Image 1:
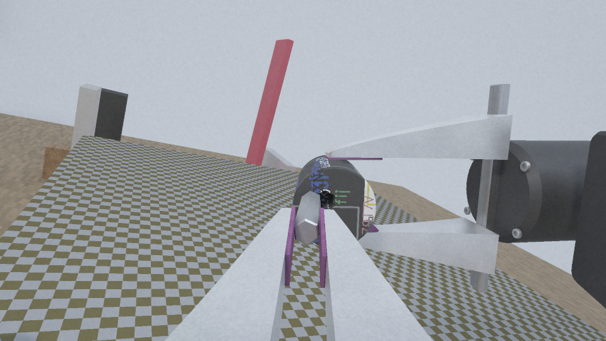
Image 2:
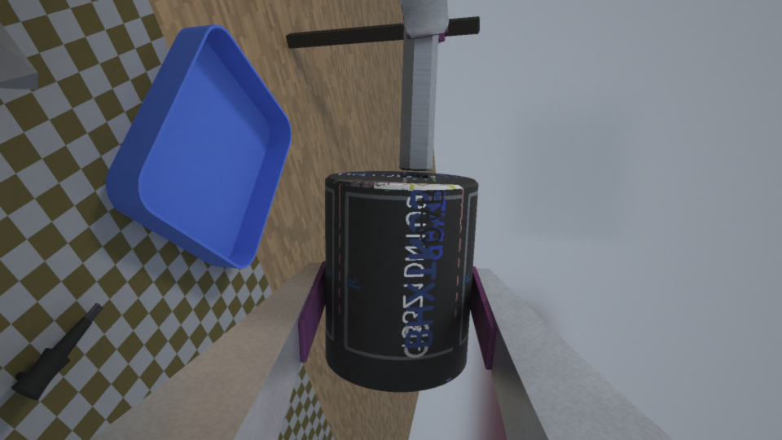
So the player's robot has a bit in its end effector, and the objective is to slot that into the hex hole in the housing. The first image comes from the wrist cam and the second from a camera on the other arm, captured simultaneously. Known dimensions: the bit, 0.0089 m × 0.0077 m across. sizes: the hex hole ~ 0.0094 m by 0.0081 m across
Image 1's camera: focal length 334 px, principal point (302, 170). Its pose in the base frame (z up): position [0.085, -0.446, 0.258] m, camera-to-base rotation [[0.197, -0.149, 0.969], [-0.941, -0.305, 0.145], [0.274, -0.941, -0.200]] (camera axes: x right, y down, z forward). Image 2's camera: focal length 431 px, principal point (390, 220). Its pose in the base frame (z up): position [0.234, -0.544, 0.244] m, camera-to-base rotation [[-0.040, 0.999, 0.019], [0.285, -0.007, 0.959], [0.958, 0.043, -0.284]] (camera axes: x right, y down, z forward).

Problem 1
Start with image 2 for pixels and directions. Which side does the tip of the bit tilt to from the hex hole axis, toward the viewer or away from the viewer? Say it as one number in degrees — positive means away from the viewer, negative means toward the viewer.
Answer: -2
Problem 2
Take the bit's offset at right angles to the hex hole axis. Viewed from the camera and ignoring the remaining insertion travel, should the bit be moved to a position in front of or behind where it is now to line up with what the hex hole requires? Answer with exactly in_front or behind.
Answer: in_front
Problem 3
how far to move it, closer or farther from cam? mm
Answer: closer, 6.0 mm
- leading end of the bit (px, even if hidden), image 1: (311, 200)
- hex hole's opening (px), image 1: (325, 201)
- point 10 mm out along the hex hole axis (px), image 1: (326, 207)
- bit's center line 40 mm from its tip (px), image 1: (306, 232)
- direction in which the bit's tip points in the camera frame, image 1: [0.06, -0.16, 0.99]
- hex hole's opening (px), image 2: (414, 176)
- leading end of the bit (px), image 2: (415, 170)
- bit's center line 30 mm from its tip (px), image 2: (420, 51)
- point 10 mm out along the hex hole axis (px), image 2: (416, 135)
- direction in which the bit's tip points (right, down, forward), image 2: [-0.03, 0.99, 0.15]
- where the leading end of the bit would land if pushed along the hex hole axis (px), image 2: (415, 174)
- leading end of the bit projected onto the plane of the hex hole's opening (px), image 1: (311, 199)
